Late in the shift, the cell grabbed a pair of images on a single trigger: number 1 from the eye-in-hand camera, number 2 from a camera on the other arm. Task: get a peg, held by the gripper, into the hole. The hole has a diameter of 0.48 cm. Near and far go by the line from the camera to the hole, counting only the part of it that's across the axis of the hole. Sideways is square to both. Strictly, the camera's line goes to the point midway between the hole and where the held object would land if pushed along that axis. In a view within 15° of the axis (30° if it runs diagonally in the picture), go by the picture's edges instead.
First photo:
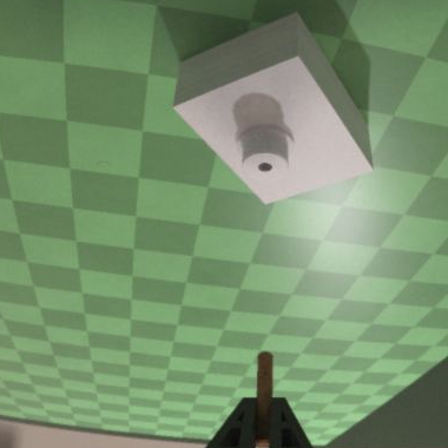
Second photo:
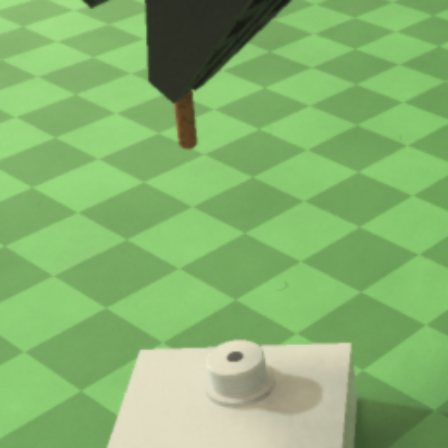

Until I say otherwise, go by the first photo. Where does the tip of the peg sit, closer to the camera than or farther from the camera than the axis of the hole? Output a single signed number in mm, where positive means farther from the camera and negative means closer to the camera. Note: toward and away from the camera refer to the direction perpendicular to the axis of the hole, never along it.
0
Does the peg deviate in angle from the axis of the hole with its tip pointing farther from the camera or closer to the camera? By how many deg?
farther, 6 degrees
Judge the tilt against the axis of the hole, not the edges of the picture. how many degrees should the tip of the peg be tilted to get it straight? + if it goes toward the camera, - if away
+6°
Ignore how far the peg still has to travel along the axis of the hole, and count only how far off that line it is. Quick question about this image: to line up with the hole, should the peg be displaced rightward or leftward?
It should be displaced leftward.
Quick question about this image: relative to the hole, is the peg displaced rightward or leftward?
It's displaced rightward.
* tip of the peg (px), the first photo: (265,353)
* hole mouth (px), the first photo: (265,167)
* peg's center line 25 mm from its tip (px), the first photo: (263,439)
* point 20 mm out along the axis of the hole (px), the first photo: (264,217)
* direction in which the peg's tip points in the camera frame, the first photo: [-0.01, -0.76, 0.65]
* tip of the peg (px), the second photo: (188,145)
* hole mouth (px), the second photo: (235,356)
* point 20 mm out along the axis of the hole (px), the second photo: (222,298)
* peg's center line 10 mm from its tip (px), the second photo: (184,107)
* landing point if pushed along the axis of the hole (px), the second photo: (233,358)
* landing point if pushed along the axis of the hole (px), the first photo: (267,167)
